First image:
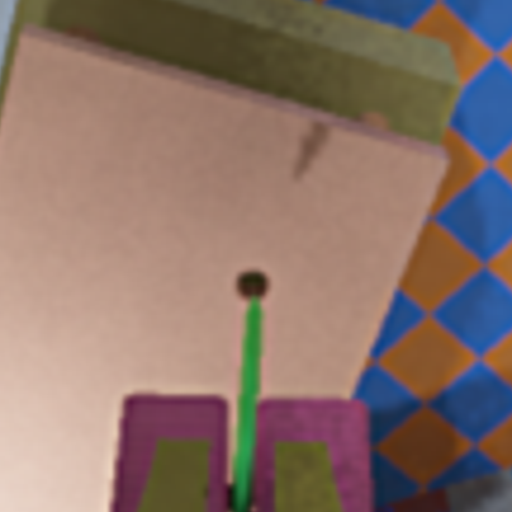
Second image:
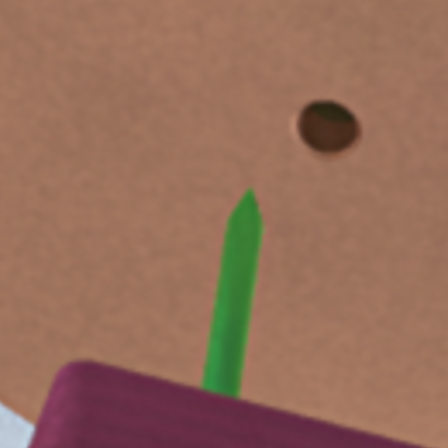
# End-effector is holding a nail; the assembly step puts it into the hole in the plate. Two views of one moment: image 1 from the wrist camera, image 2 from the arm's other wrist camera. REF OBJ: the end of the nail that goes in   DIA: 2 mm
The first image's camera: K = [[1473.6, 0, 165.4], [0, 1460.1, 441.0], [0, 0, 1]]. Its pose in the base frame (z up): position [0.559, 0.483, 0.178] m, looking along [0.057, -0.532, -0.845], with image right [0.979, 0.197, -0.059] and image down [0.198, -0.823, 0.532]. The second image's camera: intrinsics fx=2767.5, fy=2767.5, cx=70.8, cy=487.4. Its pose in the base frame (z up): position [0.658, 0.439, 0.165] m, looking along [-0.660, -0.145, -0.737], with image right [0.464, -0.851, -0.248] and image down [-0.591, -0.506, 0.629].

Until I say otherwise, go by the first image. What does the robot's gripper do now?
Tilt the nail's tail end 7° toward the camera, pivoting on its tip. Shift the nail 2.8 mm away from the camera. Then slide it straight in.
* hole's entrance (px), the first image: (252,286)
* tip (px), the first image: (255,297)
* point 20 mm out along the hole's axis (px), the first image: (250,377)
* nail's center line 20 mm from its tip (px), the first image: (247,419)
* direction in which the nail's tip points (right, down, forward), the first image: [0.09, -0.63, 0.77]
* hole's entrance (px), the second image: (325,130)
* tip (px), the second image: (250,189)
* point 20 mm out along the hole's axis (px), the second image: (254,340)
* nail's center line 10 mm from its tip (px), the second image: (232,309)
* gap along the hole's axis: 8.5 mm
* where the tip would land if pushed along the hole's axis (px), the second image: (280,106)
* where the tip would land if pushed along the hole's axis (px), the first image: (256,262)

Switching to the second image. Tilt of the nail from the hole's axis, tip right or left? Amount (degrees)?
left, 7°

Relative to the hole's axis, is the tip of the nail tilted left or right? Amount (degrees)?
left, 7°
